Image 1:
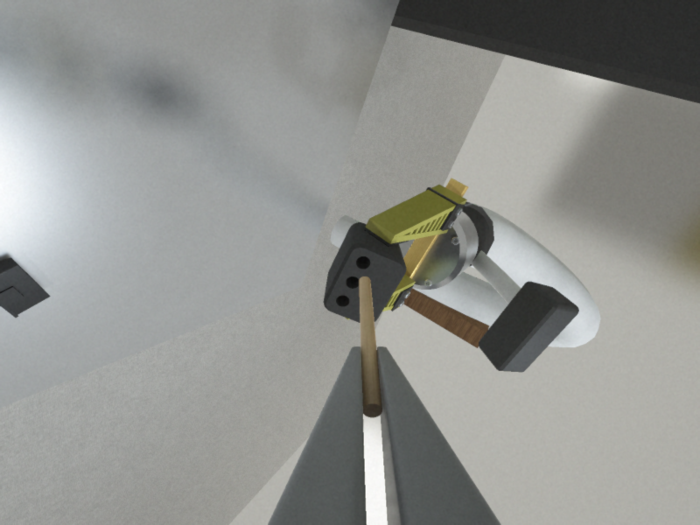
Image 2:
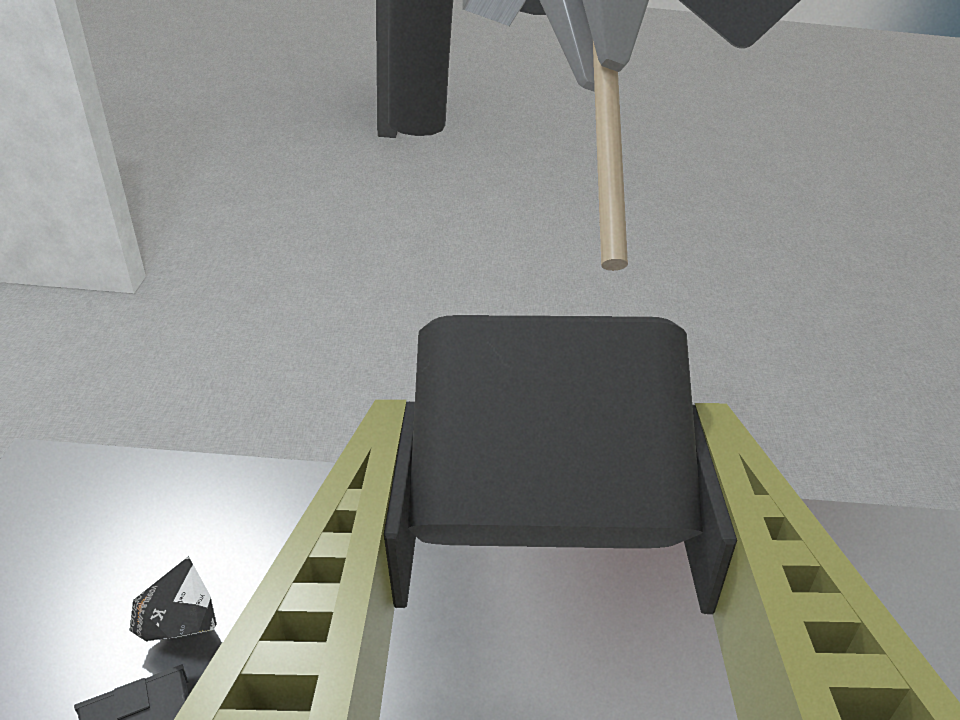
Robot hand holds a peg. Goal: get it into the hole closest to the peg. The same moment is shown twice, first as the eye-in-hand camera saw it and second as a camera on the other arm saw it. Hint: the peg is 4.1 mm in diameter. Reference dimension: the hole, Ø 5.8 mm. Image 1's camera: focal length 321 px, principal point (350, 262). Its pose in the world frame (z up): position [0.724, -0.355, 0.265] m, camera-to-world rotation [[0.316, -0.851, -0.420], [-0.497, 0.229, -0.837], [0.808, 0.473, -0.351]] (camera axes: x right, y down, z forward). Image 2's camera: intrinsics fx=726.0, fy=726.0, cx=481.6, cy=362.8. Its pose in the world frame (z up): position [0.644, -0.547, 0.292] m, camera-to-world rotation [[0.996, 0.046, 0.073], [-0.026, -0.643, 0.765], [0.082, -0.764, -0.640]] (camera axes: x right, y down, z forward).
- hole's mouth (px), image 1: (363, 262)
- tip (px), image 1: (364, 281)
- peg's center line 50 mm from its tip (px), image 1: (371, 396)
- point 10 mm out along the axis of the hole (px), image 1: (363, 274)
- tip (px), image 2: (614, 264)
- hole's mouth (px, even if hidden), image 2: (615, 360)
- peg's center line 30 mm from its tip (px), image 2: (607, 105)
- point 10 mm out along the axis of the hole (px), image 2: (613, 299)
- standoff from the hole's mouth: 16 mm
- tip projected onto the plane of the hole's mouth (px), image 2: (618, 360)
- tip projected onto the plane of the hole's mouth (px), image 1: (363, 261)
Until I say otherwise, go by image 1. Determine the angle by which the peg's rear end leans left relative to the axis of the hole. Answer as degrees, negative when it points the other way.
0
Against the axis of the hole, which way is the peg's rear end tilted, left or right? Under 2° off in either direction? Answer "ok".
ok
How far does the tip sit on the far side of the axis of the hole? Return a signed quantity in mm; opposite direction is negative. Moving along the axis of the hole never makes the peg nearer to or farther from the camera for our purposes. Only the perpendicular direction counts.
0
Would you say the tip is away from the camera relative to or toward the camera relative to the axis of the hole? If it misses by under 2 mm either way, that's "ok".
ok
